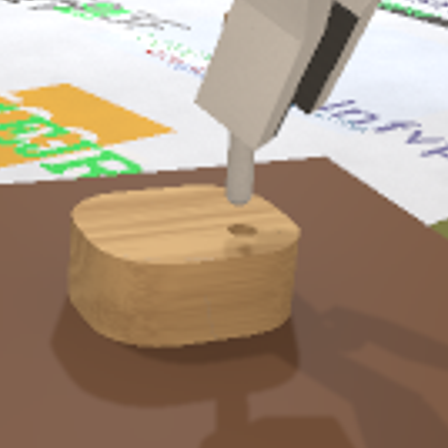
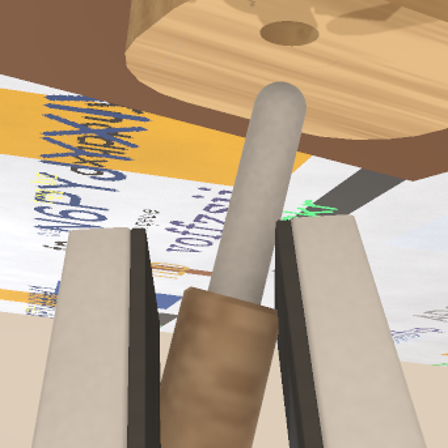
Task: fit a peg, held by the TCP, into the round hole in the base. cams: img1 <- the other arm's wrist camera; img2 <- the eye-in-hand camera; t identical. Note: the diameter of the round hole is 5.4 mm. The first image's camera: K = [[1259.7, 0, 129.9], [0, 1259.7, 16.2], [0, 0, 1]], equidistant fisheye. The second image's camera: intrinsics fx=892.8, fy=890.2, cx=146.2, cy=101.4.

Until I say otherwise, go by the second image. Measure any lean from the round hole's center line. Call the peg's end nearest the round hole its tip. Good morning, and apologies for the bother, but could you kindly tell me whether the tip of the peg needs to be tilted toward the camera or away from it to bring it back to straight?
Away
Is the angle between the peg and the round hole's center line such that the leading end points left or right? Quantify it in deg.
10° right
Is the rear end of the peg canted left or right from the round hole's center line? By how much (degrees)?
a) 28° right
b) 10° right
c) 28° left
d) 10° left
d
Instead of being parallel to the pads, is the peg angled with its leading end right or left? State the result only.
right
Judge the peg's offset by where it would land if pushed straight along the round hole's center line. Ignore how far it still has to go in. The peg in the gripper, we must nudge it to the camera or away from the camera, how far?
To the camera, 1.3 mm.
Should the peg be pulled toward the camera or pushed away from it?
pulled
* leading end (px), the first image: (238, 205)
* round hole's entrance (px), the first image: (242, 230)
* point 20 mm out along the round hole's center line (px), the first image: (251, 123)
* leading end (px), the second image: (285, 83)
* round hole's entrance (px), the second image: (289, 33)
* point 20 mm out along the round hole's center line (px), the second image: (277, 248)
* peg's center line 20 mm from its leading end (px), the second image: (233, 299)
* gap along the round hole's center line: 4.4 mm
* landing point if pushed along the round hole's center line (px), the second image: (288, 39)
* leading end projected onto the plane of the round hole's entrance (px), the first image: (236, 228)
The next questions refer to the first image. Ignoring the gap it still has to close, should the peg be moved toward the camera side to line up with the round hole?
Yes
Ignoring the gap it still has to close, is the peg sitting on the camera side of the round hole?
No
